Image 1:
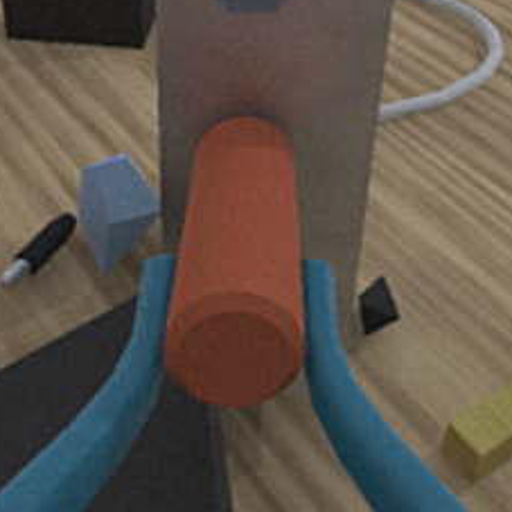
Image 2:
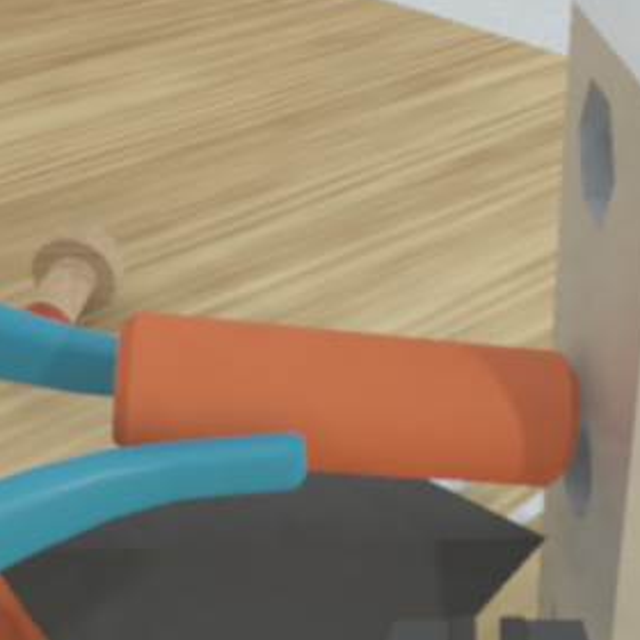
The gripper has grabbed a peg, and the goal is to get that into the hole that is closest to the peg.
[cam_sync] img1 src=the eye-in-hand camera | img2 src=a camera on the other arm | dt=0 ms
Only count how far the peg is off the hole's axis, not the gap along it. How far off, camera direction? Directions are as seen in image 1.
5.8 mm too close to the camera.
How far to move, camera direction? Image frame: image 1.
5.8 mm away from the camera.
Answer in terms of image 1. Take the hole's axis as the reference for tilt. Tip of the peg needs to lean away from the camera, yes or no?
No
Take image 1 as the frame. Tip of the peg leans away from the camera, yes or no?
Yes
